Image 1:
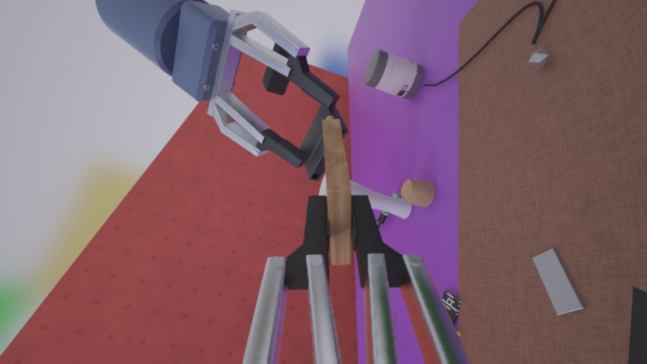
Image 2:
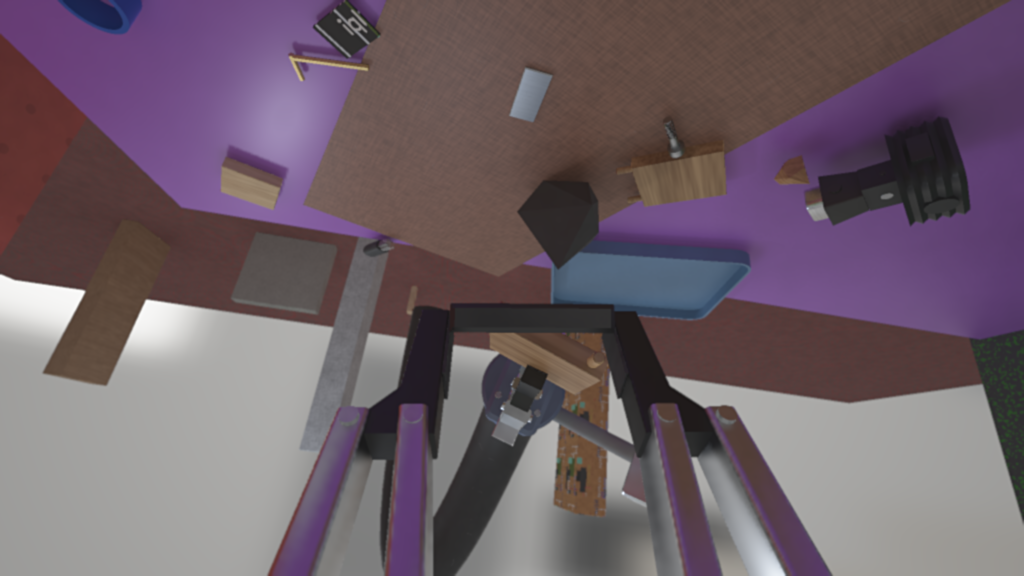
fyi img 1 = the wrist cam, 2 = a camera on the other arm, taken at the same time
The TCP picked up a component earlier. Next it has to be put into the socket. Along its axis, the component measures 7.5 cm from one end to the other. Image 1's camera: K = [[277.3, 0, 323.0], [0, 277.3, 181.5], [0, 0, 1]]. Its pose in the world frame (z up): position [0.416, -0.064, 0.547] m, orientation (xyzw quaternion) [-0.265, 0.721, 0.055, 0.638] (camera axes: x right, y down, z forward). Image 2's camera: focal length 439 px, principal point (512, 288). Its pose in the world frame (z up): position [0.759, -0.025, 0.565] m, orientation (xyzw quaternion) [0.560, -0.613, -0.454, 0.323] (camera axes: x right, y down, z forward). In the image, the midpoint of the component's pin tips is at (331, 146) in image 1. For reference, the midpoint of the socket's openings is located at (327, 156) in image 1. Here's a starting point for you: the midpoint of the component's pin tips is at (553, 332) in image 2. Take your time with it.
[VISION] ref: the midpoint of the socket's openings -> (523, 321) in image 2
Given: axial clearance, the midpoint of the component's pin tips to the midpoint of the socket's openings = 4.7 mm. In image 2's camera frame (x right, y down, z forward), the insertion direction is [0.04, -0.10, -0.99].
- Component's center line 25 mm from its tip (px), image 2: (546, 345)
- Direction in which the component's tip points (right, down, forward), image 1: [-0.03, -0.64, 0.77]
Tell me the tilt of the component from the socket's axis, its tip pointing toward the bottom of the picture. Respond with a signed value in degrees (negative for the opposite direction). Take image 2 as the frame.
-13
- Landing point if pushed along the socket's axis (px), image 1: (329, 141)
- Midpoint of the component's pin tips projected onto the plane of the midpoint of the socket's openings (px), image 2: (555, 332)
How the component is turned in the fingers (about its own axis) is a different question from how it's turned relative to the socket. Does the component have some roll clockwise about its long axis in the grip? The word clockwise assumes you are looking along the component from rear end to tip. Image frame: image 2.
No
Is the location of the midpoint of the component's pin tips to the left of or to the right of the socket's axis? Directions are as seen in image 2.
Right
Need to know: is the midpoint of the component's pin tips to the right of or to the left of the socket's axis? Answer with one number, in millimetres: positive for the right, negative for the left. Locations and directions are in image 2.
12.2
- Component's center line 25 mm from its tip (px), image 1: (333, 168)
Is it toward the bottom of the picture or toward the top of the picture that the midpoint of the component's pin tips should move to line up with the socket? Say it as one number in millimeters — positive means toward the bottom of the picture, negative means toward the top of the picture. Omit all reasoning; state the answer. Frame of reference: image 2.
-4.4
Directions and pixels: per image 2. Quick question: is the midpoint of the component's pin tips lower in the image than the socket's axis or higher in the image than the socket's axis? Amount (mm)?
4.4 mm lower
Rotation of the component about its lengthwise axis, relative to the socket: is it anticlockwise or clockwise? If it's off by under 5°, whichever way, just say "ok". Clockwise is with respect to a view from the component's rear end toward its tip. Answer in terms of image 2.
Anticlockwise
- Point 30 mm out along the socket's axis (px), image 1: (339, 186)
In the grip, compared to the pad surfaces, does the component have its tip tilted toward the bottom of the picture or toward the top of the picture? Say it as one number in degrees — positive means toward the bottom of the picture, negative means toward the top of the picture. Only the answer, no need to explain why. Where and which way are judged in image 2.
0
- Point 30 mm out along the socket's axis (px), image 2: (518, 322)
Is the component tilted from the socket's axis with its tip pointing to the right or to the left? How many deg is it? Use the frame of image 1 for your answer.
9° right
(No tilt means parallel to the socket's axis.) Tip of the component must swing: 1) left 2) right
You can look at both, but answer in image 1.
1
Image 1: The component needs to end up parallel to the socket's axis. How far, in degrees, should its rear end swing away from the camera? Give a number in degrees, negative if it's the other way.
9
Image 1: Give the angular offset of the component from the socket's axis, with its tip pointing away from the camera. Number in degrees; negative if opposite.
9
